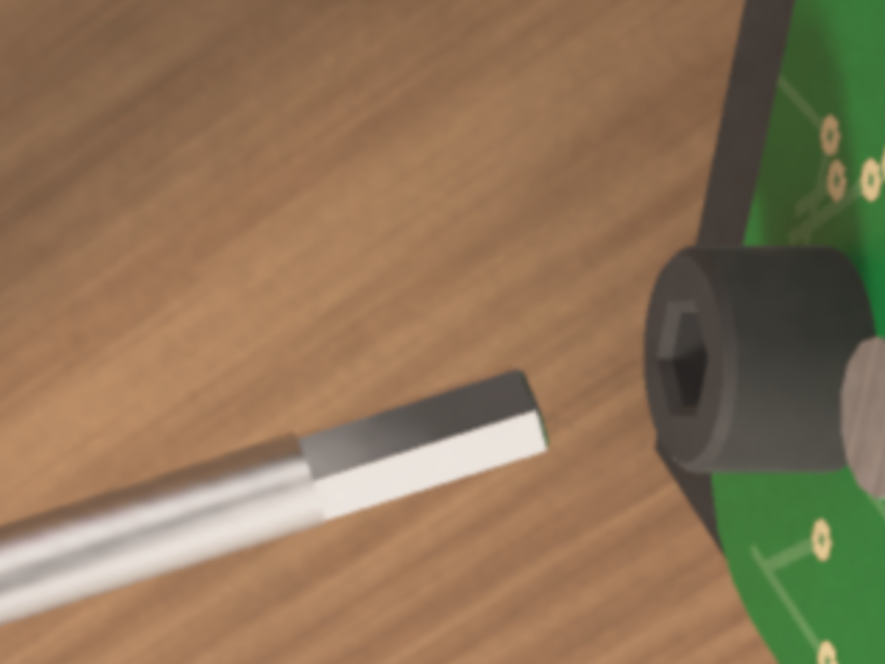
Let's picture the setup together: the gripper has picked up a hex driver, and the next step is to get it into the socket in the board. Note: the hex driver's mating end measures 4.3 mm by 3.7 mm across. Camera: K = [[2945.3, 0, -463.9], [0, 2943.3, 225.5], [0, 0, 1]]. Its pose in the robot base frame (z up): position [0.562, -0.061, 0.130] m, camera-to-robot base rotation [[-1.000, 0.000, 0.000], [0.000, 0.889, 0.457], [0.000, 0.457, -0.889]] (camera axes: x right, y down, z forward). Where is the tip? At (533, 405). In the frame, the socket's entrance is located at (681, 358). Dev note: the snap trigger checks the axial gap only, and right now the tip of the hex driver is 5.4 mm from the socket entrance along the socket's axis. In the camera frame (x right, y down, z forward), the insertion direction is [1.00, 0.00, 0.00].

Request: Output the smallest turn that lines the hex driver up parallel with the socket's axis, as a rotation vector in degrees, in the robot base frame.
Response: [0, 0, -21]

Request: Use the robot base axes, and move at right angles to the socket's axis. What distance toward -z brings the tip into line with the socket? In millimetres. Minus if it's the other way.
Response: -1.4

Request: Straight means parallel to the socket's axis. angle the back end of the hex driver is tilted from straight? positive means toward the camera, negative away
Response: -11.0°

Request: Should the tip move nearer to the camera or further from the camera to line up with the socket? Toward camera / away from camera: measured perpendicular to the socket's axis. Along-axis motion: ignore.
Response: Nearer

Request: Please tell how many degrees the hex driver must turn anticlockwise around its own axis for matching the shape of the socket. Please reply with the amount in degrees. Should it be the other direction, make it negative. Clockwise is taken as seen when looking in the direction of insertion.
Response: 1.9

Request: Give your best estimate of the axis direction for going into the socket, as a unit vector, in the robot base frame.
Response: [-1.00, 0.00, 0.00]
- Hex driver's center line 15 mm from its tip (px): (198, 512)
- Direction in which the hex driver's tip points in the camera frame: [0.93, -0.32, -0.16]
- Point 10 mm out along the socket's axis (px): (446, 358)
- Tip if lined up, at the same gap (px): (554, 358)
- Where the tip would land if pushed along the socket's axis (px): (657, 405)
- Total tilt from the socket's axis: 21.3 degrees
